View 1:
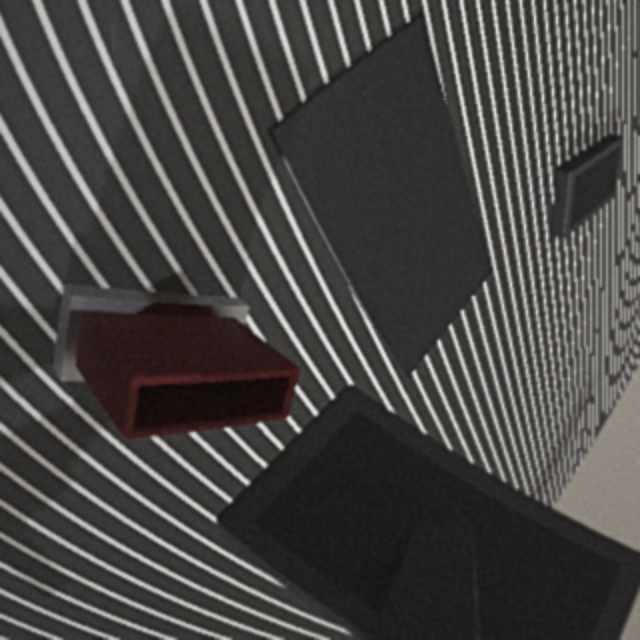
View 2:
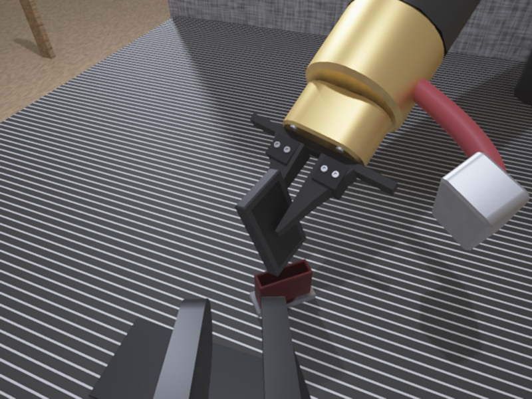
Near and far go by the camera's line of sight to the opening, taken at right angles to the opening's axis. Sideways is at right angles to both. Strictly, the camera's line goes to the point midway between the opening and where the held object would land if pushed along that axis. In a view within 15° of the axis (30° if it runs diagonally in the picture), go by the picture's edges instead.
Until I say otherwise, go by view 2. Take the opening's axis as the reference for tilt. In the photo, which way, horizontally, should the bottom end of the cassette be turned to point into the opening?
Left
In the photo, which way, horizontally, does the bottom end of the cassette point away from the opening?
Right
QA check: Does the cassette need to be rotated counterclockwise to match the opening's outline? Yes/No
No
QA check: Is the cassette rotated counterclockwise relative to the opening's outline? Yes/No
Yes
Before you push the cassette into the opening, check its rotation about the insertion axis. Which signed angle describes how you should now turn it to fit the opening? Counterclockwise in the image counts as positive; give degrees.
-32°
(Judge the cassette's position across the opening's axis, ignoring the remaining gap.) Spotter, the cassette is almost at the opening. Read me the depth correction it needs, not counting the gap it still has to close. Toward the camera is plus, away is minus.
-2 mm
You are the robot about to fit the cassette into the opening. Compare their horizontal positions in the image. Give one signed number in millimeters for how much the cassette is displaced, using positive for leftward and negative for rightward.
-3 mm
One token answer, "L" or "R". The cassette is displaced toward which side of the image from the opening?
R
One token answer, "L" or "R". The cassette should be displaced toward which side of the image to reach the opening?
L
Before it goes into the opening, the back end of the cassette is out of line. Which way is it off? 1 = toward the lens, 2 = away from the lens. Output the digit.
2
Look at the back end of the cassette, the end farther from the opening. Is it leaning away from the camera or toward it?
Away
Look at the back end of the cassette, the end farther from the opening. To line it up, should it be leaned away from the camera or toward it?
Toward it
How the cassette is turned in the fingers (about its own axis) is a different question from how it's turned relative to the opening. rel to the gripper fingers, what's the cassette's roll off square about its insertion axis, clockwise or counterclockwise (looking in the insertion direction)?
counterclockwise
